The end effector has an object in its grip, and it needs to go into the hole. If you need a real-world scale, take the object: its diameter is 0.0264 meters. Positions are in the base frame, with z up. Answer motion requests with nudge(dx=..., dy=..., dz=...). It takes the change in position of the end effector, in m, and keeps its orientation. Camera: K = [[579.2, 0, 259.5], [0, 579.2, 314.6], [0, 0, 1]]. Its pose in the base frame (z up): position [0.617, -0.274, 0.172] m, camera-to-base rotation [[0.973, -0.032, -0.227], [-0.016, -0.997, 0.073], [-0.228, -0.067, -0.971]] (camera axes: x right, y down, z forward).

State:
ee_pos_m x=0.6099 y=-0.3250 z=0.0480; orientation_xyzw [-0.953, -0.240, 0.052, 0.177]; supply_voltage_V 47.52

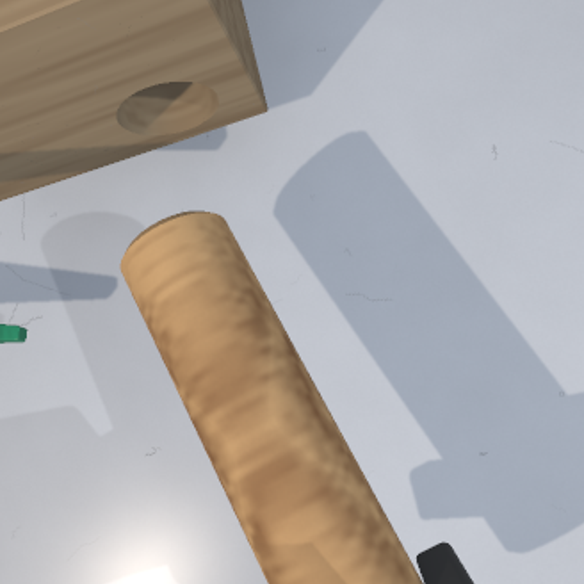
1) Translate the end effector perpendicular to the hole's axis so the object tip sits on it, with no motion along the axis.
nudge(dx=0.0024, dy=0.0005, dz=-0.0124)
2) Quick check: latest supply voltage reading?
47.52 V
